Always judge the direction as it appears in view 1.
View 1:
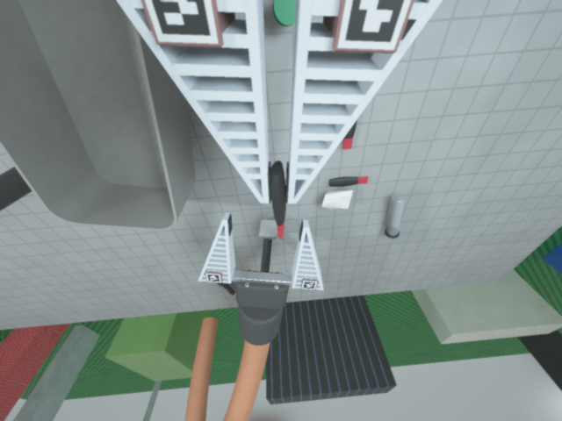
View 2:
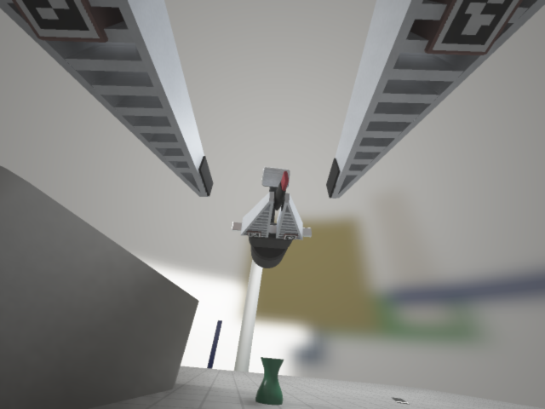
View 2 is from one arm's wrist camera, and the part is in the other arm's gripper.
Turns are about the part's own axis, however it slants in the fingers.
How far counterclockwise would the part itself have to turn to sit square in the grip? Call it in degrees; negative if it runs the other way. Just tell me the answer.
10
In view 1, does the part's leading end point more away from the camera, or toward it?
away
